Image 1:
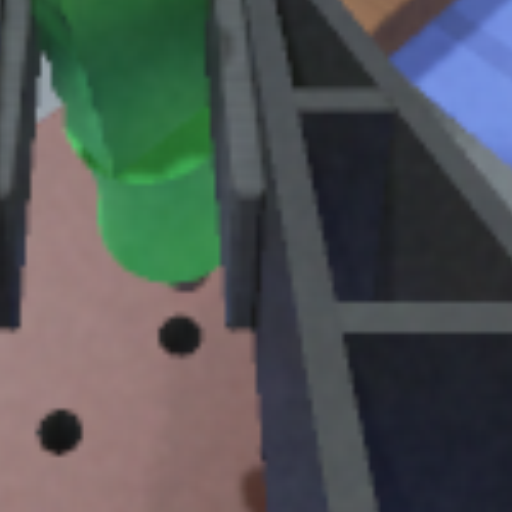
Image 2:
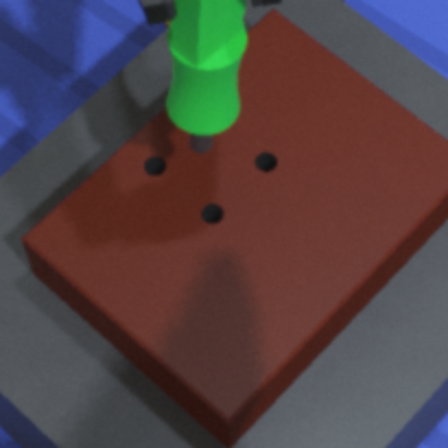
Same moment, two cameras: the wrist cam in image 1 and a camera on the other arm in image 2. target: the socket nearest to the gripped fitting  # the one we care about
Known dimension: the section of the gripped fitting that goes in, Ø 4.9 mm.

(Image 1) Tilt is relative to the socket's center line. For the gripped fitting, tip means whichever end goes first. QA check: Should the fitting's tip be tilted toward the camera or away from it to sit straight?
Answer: The tip should be tilted 4.0° toward the camera.
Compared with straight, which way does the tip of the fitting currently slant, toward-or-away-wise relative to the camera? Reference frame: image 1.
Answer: Away from the camera
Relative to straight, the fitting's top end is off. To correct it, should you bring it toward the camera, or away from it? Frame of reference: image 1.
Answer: away
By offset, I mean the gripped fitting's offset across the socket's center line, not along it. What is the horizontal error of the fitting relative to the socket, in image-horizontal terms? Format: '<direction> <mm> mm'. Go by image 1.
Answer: right 1.2 mm
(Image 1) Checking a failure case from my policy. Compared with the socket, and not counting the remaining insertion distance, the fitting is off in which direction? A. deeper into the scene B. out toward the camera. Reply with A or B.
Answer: B
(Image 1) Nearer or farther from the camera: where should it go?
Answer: farther
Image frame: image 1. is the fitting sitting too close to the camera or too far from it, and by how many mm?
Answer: too close to the camera, 4.2 mm
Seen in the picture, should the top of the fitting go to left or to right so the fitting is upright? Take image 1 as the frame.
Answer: right
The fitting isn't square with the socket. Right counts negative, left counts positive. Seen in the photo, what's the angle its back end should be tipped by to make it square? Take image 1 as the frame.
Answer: -4.2°
